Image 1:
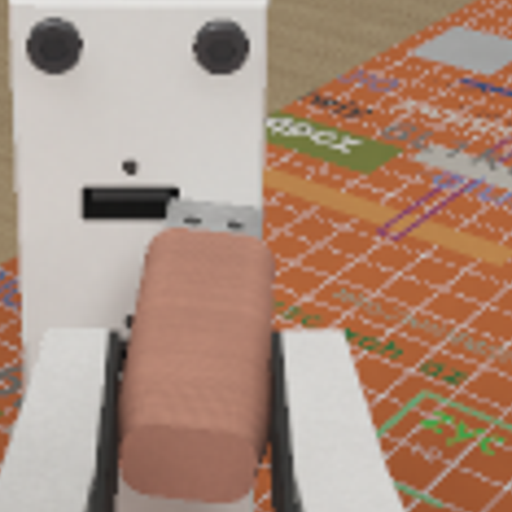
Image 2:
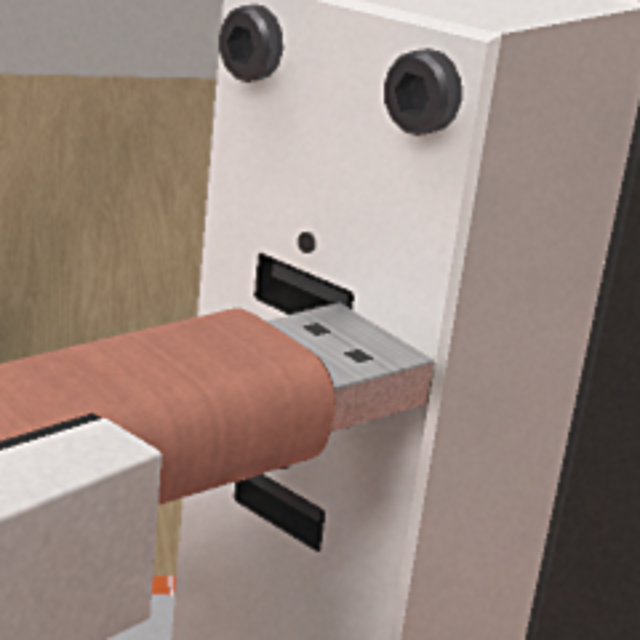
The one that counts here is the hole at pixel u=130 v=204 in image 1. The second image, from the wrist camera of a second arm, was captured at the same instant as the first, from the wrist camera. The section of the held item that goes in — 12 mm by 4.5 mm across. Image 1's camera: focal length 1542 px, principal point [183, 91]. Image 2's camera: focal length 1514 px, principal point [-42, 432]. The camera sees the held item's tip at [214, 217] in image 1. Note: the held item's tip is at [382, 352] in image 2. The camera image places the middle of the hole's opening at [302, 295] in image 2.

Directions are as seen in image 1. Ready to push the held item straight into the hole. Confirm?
No. Swing the held item's rear end 3° right, pivoting on its leading end. Twist it 5° counterclockwise, as seen from its rear end. Shift the held item 11 mm left and 1 mm towards the camera. Then guide it straight in.

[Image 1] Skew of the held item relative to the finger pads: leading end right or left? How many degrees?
3° right

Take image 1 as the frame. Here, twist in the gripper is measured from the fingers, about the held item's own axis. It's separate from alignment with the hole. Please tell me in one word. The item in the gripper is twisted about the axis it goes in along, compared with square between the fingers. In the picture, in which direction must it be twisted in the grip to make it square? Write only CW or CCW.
CCW

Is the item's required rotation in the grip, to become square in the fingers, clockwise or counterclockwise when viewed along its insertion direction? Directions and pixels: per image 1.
Counterclockwise

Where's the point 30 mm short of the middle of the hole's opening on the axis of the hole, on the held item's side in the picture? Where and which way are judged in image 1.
[119, 333]

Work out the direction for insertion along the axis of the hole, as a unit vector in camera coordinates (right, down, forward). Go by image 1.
[0.01, -0.40, 0.92]

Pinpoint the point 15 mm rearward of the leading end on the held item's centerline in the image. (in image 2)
[247, 388]

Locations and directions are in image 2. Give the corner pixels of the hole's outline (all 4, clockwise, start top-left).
[258, 250], [355, 292], [348, 343], [253, 298]

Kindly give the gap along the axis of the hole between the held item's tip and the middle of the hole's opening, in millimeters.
1

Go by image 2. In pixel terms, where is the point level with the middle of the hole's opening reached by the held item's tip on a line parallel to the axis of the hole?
[386, 351]

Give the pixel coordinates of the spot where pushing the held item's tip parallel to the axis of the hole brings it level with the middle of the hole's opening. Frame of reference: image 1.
[214, 215]

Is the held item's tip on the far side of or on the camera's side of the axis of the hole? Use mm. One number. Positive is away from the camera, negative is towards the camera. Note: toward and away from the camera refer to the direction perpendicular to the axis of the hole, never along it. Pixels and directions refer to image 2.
-8

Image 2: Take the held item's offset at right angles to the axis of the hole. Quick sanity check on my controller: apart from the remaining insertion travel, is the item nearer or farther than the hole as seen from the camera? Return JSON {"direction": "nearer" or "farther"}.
{"direction": "nearer"}
